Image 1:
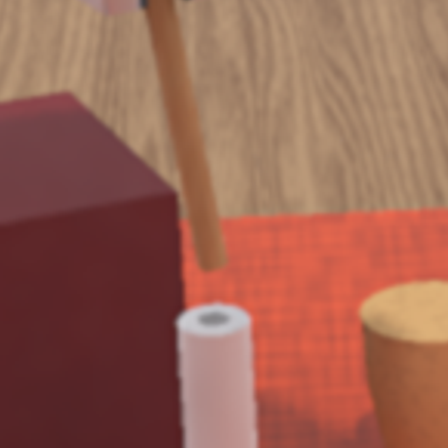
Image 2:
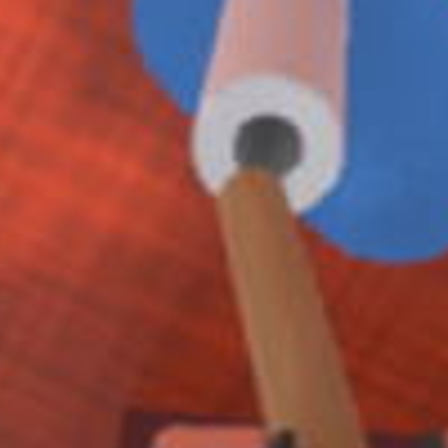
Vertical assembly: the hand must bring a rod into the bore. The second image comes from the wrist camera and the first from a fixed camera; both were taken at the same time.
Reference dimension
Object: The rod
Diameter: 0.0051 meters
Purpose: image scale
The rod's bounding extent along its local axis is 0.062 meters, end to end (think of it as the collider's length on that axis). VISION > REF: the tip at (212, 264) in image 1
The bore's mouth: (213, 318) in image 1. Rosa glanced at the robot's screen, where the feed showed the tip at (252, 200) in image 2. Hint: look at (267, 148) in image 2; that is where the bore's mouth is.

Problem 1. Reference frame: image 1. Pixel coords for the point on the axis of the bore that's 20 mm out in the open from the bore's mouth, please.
(207, 203)

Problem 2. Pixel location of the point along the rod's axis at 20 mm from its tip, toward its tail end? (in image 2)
(281, 310)

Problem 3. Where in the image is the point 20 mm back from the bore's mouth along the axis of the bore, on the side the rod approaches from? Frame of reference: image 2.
(255, 244)

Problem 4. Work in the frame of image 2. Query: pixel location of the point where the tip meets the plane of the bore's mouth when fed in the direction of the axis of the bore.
(258, 159)

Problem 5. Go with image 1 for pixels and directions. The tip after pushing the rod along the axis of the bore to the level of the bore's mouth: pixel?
(215, 315)

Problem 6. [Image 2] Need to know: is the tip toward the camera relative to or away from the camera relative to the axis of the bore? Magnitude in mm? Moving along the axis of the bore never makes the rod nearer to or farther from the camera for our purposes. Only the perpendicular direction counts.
away, 1.0 mm

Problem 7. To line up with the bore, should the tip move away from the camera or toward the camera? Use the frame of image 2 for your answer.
toward

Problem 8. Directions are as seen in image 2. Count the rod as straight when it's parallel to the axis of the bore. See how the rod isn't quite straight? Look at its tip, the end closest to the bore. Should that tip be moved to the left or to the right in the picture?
Right

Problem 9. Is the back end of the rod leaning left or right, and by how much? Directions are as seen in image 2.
Right, 8°
